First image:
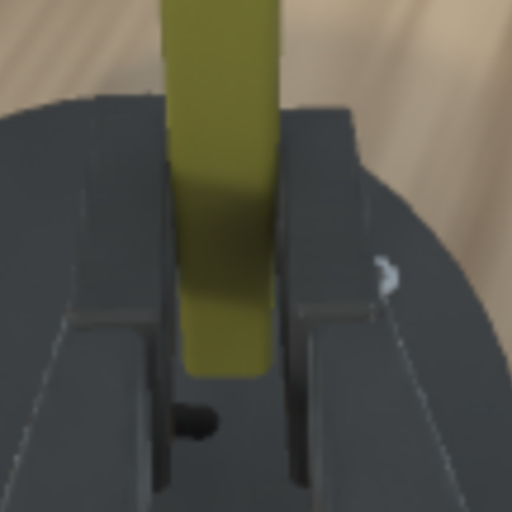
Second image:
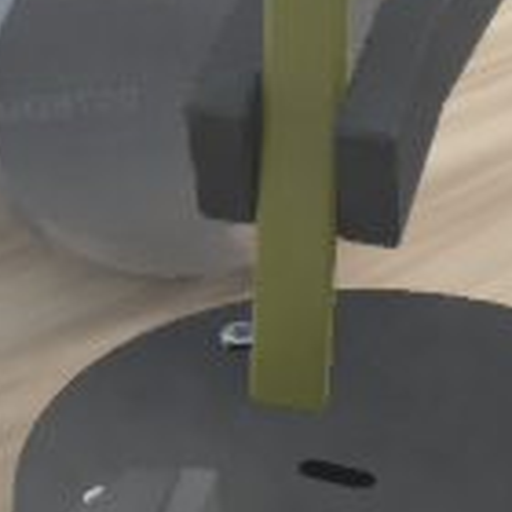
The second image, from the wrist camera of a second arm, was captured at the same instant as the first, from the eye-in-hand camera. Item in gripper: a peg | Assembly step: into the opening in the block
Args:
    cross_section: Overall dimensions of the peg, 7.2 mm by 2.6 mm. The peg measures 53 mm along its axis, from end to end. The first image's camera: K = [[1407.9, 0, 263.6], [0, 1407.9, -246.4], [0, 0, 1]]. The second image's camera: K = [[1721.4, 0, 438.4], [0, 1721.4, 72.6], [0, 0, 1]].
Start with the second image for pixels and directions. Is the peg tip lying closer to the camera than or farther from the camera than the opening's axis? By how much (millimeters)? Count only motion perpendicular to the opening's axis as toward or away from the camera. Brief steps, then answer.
The second image: tip at (288, 401), opening at (336, 474)
The first image: tip at (228, 362), opening at (175, 421)
Let g be the gap along the axis, d the offset away from the second image's camera, and s the offset to the right in the second image
s ≈ -4.8 mm
In the second image it looks 6.2 mm out along the axis: 0.82 g + 0.57 d + 0.01 s = 6.2
In the first image it looks 3.8 mm out along the axis: 0.37 g - 0.92 d - 0.14 s = 3.8
Solving: g = 7.8 mm, d = -0.3 mm
Answer: closer, 0.3 mm
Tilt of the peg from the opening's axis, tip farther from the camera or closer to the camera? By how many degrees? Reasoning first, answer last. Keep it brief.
If it were straight, the peg would be seen about 58° from end-on
It's seen about 58° from end-on
Its tail end leans 58 - 58 = 0°
Answer: 0°
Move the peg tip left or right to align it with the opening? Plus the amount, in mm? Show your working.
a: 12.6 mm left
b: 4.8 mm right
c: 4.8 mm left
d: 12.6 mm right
Tip at (288, 401), opening at (336, 474)
Gap along the axis ≈ 7.8 mm
Pushed straight in, it lands at (284, 473)
Its miss has a component of 51.8 px left
Scale that way ≈ 10.87 px/mm
Offset = 51.8 / 10.87 = 4.8 mm
Answer: b
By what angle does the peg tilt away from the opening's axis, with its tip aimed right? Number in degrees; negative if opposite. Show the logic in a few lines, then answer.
Tip at (288, 401)
30 mm back along its center line: (303, 94)
If it were straight, that would be at (303, 94)
The difference has a component of 0.0 px left
At about 11.94 px/mm, that's 0.0 / 11.94 = 0.0 mm
Its tail end leans asin(0.0 / 30) = 0° that way
Answer: 0
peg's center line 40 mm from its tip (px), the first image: (222, 81)
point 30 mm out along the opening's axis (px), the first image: (160, 246)
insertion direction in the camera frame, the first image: [-0.01, 0.73, 0.68]
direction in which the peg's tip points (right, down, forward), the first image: [-0.01, 0.73, 0.68]
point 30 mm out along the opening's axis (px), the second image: (355, 180)
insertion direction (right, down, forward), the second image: [-0.07, 0.93, 0.37]
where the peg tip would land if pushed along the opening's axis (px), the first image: (228, 402)
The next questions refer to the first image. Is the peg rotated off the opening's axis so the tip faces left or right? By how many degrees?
0°
